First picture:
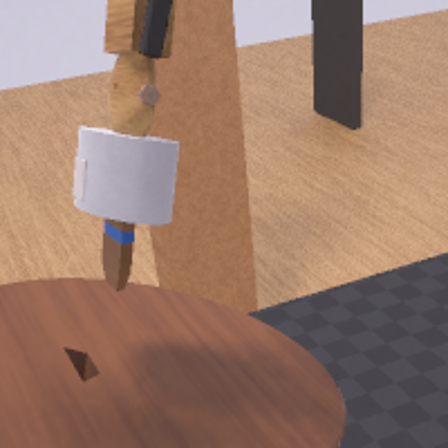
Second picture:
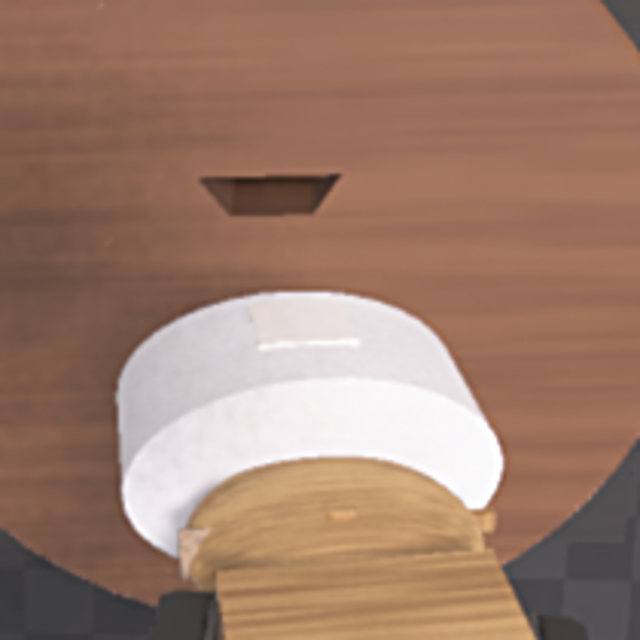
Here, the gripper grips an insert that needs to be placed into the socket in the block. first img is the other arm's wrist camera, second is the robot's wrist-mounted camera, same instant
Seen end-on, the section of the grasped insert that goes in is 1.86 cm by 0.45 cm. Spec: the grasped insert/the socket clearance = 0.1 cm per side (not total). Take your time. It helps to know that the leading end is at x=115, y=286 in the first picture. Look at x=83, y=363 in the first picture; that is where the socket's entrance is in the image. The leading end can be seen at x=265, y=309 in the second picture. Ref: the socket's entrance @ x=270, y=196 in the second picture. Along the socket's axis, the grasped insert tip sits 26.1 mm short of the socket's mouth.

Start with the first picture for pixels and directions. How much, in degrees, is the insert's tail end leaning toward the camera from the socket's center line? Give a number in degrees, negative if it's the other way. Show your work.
If it were straight, the insert would be seen about 68° from end-on
It's seen about 77° from end-on
Its tail end leans 77 - 68 = 9° away from the camera, so its leading end points toward the camera
Answer: -9
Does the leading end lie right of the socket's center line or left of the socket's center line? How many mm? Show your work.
Leading end at x=115, y=286, socket at x=83, y=363
Gap along the axis ≈ 26.1 mm
Pushed straight in, it lands at x=103, y=363
Its miss has a component of 20.4 px right
Scale that way ≈ 3.3 px/mm
Offset = 20.4 / 3.3 = 6.2 mm
Answer: Right, 6.2 mm
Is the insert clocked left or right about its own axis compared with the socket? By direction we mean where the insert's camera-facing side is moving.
Left
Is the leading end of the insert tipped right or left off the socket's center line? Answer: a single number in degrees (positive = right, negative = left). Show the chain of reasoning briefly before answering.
Leading end at x=115, y=286
50 mm back along its center line: x=130, y=109
If it were straight, that would be at x=142, y=113
The difference has a component of 11.9 px left
At about 3.78 px/mm, that's 11.9 / 3.78 = 3.1 mm
Its tail end leans asin(3.1 / 50) = 4° that way, so its leading end points right
Answer: 4
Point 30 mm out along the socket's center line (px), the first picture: x=95, y=273
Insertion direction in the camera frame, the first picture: [-0.22, 0.87, 0.43]
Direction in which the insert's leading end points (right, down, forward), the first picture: [-0.14, 0.94, 0.31]
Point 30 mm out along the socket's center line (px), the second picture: x=263, y=278
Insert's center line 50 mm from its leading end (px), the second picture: x=328, y=518
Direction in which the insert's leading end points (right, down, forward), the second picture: [-0.19, -0.50, 0.85]
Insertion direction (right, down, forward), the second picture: [-0.02, -0.51, 0.86]
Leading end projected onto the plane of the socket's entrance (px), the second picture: x=271, y=235
